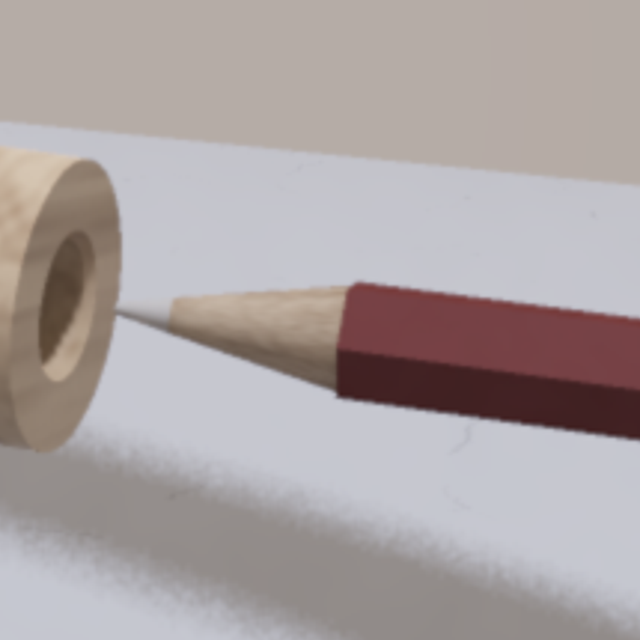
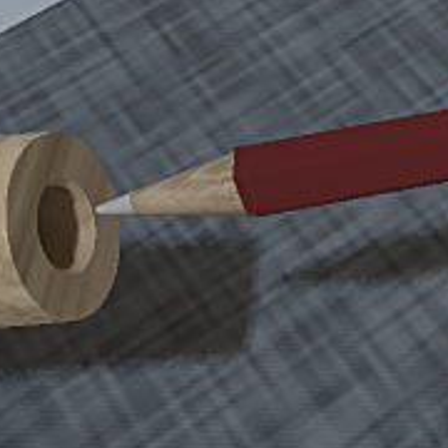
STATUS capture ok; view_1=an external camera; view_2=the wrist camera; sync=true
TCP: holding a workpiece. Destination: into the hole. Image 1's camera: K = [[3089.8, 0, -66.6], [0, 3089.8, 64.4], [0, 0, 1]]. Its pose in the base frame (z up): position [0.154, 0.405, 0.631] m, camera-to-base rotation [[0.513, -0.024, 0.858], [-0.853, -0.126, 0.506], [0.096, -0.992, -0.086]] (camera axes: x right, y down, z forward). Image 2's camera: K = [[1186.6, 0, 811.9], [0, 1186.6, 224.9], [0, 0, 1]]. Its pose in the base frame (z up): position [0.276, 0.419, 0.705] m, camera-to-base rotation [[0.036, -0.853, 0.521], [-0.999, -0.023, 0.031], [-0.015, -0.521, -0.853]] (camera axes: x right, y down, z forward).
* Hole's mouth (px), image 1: (68, 305)
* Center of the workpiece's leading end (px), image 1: (116, 308)
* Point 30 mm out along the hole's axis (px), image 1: (501, 377)
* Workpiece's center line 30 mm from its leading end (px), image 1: (560, 368)
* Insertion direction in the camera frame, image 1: [-0.91, -0.12, 0.40]
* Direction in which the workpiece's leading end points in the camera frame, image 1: [-0.95, -0.11, 0.28]
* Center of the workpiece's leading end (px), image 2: (97, 210)
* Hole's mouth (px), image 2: (67, 226)
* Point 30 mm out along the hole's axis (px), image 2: (351, 203)
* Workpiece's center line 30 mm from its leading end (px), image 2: (380, 158)
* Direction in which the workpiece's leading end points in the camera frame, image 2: [-0.98, 0.19, -0.09]
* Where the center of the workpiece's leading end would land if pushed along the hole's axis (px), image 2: (70, 212)
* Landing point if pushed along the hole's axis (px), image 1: (77, 301)
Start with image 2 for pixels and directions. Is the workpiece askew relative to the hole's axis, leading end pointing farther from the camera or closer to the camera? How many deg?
Closer, 4°
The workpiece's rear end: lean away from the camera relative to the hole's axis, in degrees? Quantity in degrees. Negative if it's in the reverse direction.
4
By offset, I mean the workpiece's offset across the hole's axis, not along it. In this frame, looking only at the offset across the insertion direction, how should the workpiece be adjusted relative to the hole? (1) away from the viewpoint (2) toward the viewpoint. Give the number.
2
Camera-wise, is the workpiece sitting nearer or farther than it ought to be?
farther
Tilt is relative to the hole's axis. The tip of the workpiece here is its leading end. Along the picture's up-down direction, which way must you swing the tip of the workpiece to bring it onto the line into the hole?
Upward
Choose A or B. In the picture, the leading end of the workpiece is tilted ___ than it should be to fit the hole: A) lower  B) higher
A
